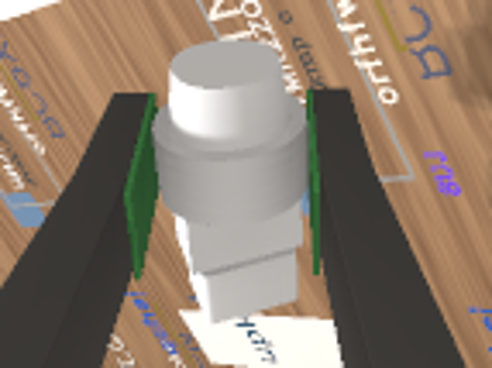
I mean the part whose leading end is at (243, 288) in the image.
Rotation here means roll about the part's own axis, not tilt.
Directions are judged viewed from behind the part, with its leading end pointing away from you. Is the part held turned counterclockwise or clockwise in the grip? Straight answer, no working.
Counterclockwise

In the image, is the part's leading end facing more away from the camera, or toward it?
Away

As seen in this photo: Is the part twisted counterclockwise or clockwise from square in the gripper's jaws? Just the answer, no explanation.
Counterclockwise
